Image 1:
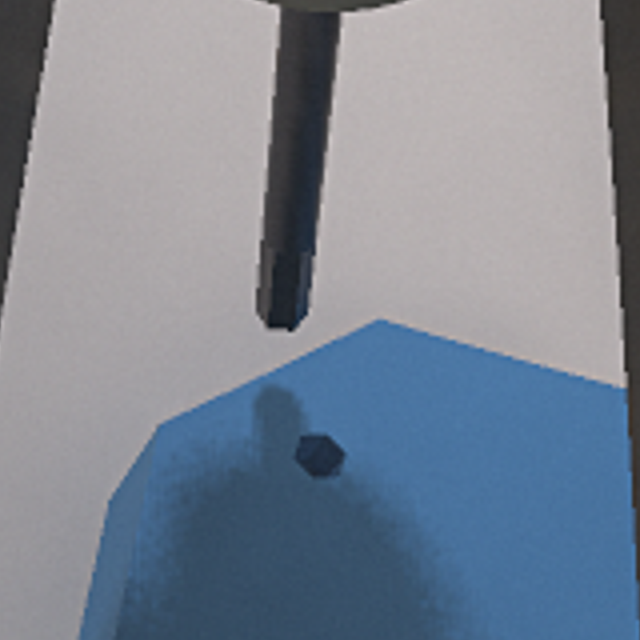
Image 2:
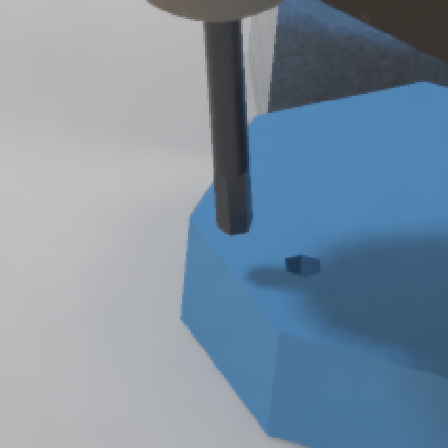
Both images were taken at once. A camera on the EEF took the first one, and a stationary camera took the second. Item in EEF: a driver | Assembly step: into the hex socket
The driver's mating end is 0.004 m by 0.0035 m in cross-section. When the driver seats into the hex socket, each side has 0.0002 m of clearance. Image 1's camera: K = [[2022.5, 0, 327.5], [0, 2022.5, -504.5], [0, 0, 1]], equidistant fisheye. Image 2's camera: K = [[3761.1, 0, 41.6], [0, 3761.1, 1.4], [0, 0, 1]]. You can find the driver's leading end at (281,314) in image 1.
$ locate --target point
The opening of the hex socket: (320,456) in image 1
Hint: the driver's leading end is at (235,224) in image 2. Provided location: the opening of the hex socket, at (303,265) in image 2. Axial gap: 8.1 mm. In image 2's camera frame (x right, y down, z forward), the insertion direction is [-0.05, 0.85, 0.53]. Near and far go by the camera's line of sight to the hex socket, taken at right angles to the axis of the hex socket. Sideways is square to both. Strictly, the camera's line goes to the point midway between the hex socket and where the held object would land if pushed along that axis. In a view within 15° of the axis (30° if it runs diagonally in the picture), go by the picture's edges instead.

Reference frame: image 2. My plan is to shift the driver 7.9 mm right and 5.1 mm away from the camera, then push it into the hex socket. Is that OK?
Not yet. Tilt the driver's upper end 5.6° right and 15.6° away from the camera, pivoting on its tip. Turn it 17.8° counterclockwise, as seen from its upper end. Then make that move, and guide it straight in.
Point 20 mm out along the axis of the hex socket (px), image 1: (420,329)
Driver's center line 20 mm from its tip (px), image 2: (227,101)
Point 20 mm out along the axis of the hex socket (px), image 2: (319,115)
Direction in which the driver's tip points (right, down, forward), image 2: [0.08, 0.68, 0.73]
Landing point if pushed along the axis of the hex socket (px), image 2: (229,284)
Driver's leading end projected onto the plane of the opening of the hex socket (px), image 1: (246,365)

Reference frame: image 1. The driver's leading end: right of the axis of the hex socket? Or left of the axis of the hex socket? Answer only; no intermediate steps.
Left

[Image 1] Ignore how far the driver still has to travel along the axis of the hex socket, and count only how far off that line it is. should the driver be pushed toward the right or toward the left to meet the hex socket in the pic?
toward the right

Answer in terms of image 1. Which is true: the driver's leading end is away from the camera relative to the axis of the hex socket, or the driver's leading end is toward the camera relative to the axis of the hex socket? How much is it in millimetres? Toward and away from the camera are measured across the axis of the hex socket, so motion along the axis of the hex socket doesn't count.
3.2 mm away
